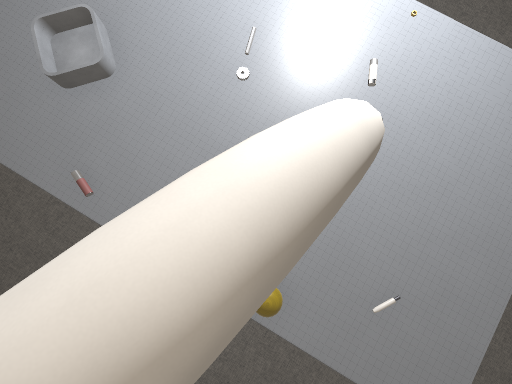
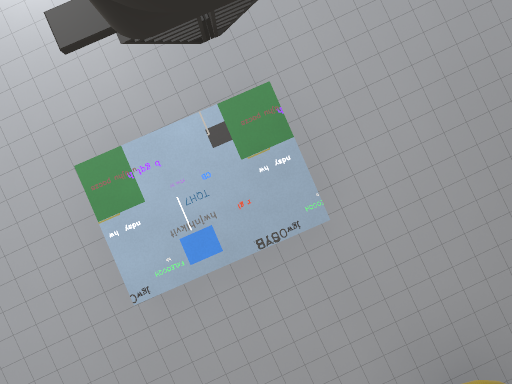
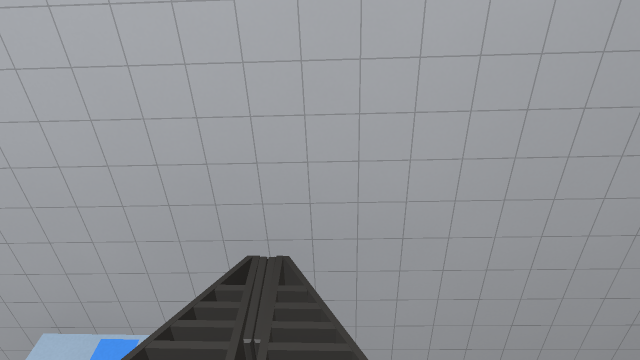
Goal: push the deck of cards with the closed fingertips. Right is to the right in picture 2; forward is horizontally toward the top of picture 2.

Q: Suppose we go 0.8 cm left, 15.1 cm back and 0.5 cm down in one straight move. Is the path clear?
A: No.
